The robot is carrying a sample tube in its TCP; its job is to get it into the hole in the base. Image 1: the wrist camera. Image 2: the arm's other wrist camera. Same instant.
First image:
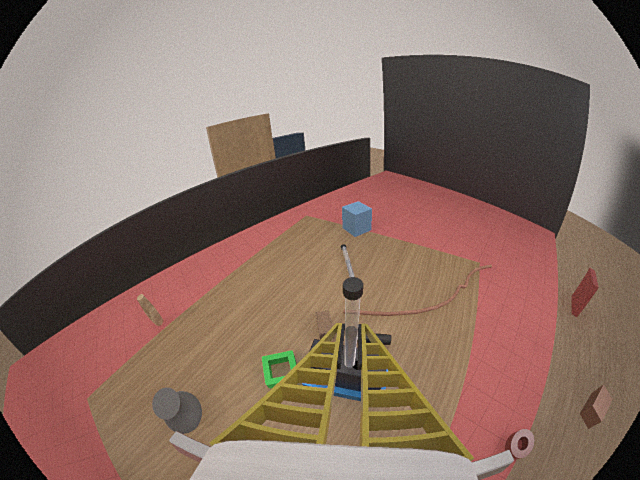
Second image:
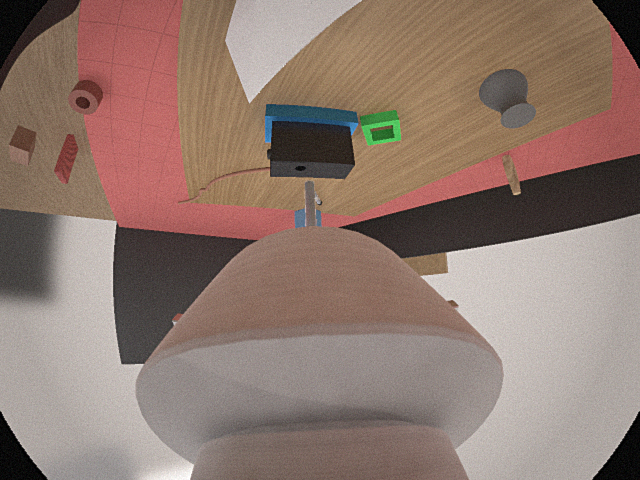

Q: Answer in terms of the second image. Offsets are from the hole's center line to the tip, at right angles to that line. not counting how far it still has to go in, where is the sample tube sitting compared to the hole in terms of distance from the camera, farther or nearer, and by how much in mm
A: nearer, 6 mm
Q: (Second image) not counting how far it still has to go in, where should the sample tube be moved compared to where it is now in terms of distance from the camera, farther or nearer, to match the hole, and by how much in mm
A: farther, 6 mm
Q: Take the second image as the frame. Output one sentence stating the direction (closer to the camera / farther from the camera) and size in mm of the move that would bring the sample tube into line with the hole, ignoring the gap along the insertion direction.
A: Move it 6 mm farther from the camera.
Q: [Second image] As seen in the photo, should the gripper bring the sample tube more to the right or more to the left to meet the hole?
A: It should bring it more to the left.
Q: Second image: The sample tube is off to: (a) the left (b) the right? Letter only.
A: b
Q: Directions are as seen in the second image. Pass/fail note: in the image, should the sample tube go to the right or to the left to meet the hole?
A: To the left
